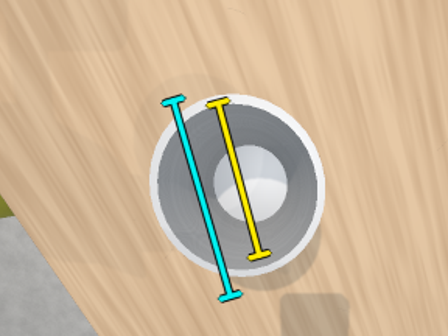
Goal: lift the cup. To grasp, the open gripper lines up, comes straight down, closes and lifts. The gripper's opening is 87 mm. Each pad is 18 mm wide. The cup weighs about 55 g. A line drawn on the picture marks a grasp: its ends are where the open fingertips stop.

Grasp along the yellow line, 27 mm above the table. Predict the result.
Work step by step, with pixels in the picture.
Open fingertips: [218, 103] and [259, 255]
Way in: clear.
The fingers overlap it by 46 mm from their tips.
Width at the pads: 77 mm
Once gripped, the pads press on it head-on.
Weight: about 55 g
Center of mass: [246, 188], 4 mm horizontally from the middle of where it's gripped
The pads can hold that.
Answer: It's held firmly, and lifts cleanly.
